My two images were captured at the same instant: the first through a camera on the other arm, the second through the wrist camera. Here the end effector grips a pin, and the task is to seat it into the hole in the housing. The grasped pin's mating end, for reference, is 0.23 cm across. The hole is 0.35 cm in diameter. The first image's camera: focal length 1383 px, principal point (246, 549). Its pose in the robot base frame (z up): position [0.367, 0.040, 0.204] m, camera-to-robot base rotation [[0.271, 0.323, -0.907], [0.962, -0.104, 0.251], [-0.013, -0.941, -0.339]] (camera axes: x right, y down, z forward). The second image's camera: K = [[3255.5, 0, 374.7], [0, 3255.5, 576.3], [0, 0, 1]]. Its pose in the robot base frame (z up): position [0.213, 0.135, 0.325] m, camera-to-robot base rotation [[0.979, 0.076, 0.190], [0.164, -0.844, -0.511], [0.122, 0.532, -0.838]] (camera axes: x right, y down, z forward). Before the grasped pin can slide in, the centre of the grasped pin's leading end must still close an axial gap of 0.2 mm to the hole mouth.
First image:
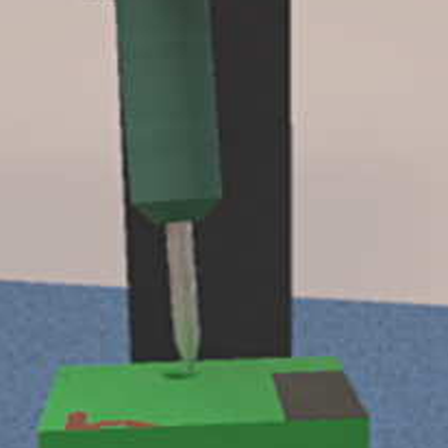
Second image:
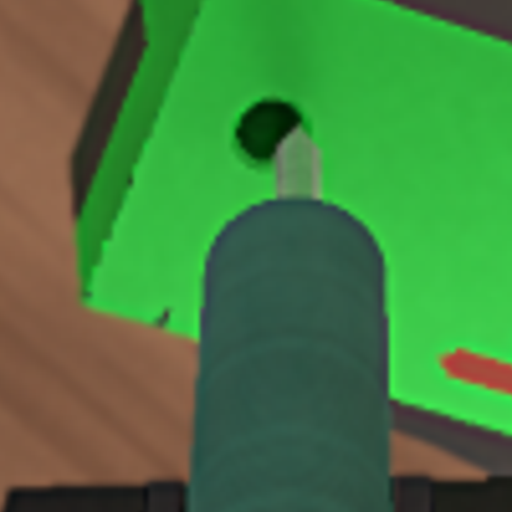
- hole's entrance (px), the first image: (181, 374)
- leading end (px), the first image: (190, 374)
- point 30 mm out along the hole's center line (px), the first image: (167, 45)
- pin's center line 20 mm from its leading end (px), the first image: (173, 159)
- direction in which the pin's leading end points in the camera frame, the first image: [0.07, 0.97, 0.24]
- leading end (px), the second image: (298, 128)
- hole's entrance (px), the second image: (271, 134)
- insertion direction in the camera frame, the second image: [-0.12, -0.54, 0.83]
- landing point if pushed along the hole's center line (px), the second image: (298, 127)
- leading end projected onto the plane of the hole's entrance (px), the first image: (190, 376)

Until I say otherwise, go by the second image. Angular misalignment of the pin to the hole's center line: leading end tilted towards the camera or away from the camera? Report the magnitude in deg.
1.4° away

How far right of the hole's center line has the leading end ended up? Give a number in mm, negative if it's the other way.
1

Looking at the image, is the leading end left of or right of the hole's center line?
right

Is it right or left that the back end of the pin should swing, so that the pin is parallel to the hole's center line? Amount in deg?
5.9° right

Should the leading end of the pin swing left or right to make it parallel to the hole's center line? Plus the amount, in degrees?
5.9° left

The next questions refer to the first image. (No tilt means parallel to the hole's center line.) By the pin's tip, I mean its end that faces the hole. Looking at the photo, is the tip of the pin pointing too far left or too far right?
It's pointing too far right.

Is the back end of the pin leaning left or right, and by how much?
Left, 2.0°
